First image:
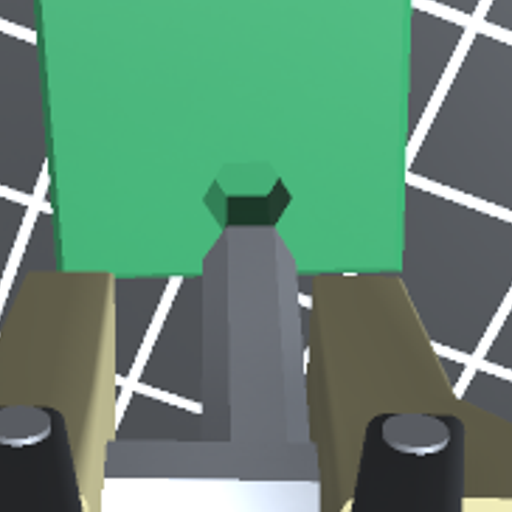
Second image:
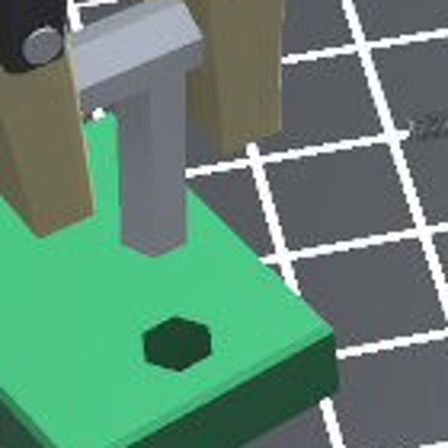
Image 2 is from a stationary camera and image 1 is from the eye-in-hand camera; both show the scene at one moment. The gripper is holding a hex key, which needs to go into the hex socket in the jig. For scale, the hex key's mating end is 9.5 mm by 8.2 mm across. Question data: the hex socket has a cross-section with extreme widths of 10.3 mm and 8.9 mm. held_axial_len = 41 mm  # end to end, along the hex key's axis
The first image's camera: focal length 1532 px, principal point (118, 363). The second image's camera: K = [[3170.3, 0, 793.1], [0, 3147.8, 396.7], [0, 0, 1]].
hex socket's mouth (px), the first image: (247, 198)
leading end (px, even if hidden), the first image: (248, 257)
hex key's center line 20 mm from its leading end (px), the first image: (253, 377)
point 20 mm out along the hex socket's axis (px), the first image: (248, 276)
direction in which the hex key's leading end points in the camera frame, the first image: [0.05, -0.61, 0.79]
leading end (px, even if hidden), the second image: (153, 232)
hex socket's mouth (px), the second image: (176, 343)
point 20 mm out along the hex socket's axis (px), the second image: (161, 238)
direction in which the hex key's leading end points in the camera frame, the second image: [-0.15, 0.57, 0.81]
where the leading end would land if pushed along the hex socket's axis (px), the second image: (169, 334)
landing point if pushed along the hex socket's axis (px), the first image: (247, 182)
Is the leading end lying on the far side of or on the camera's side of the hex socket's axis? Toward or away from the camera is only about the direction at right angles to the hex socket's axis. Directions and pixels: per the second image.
far side
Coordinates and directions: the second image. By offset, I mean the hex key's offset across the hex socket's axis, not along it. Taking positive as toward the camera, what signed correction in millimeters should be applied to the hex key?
+2 mm
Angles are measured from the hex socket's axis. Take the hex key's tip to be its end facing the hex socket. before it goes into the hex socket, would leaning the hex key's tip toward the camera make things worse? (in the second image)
no
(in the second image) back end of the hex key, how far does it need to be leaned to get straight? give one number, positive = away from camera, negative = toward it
+7.0°
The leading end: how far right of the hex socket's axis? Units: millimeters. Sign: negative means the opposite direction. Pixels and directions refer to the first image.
0
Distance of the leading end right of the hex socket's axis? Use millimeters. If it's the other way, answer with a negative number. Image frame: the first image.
0
